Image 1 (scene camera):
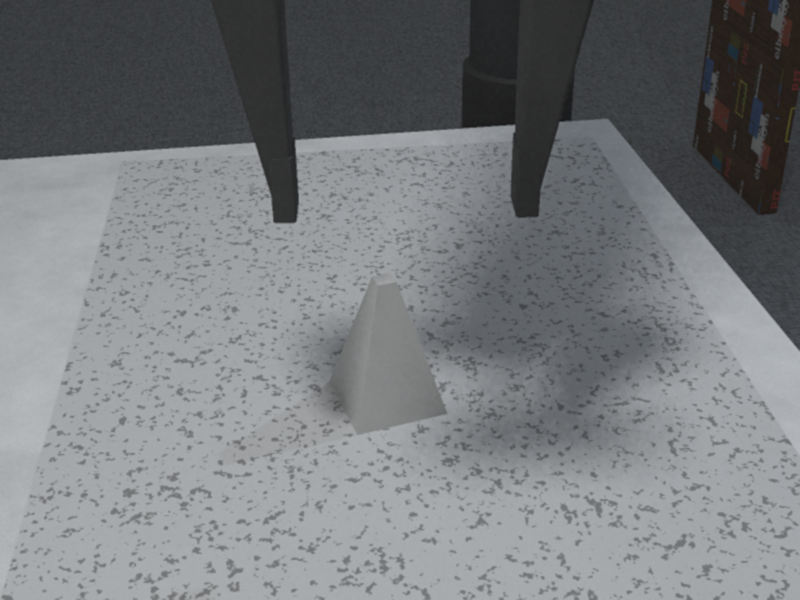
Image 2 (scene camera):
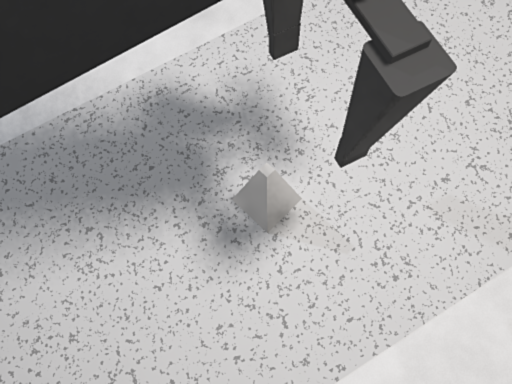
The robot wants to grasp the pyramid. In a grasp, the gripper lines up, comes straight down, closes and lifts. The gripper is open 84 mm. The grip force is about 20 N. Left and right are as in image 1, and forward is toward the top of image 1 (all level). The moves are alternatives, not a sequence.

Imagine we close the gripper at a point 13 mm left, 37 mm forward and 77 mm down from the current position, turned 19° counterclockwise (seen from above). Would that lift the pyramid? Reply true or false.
true

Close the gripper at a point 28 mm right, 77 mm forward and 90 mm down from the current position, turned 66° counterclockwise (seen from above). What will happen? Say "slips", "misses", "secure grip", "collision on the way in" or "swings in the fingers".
collision on the way in

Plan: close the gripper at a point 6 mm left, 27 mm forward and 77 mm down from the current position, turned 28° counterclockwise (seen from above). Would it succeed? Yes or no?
Yes

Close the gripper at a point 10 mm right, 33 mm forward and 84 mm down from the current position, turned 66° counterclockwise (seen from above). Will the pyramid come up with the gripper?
No.

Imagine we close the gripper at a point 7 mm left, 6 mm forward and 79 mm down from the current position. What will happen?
The fingers miss it, and close on air.

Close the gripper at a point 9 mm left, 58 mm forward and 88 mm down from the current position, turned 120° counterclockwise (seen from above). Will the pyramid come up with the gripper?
Yes

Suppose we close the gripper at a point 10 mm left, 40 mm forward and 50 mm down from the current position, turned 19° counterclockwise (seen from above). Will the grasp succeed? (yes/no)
no

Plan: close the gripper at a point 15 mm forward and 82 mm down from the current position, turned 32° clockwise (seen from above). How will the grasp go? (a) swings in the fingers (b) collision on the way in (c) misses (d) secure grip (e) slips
e

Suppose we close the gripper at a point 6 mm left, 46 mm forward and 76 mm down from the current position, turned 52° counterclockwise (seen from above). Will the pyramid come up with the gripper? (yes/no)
yes

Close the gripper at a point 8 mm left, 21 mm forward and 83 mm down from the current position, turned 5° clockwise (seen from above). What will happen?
It slips out as the fingers close.

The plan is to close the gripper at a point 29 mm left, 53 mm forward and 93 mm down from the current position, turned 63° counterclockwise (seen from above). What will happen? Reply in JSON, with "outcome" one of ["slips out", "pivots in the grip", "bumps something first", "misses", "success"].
{"outcome": "slips out"}
